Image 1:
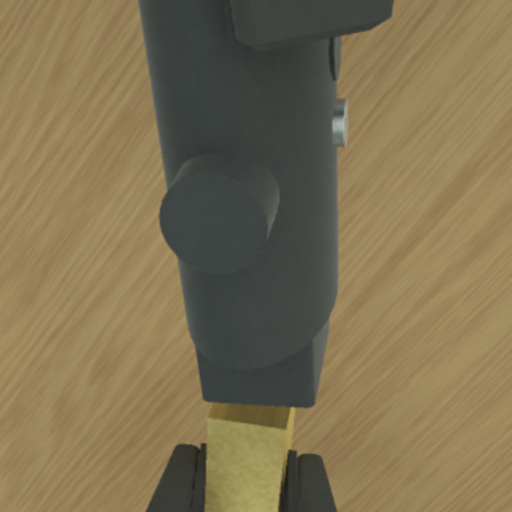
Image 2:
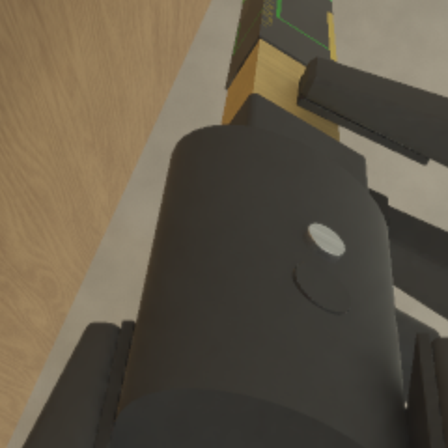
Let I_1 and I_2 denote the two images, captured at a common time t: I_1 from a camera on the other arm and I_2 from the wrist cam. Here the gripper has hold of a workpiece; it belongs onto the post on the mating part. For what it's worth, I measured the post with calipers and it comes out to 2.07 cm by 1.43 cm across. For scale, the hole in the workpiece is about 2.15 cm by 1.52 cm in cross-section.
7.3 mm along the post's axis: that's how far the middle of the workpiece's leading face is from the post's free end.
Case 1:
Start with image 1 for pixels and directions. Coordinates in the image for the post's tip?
[256, 390]
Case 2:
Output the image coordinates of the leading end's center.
[269, 360]
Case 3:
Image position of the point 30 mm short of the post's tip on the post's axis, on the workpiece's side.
[267, 246]
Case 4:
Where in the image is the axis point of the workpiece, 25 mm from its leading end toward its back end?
[259, 238]
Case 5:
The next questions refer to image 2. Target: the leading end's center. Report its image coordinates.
[283, 163]
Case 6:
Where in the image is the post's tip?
[277, 157]
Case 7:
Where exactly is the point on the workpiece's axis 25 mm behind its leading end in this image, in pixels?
[279, 234]
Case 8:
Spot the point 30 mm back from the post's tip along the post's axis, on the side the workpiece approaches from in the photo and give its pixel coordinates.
[273, 219]
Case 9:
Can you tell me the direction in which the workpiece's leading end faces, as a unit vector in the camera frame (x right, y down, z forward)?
[0.02, -0.57, 0.82]
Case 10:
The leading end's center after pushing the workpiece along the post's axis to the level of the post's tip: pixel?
[283, 149]
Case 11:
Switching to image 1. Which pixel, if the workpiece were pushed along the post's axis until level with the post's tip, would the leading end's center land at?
[266, 392]
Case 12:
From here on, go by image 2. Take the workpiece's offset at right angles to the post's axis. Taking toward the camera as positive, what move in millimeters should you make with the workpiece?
-1.7 mm
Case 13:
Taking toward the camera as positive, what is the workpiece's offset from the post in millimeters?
1.7 mm
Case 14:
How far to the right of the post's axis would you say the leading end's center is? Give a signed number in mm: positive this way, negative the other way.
1.2
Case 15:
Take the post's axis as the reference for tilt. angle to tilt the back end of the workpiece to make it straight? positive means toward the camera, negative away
+8°
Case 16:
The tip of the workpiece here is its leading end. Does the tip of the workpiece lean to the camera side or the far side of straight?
It leans to the camera side, by 8°.
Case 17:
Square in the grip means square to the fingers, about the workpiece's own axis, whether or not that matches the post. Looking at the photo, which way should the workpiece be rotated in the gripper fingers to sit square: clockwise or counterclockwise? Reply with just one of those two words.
counterclockwise
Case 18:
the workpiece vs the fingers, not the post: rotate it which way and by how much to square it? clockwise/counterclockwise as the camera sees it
counterclockwise, 31°
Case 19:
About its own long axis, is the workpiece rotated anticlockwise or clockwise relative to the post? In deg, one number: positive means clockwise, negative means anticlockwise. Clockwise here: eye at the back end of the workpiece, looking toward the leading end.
1
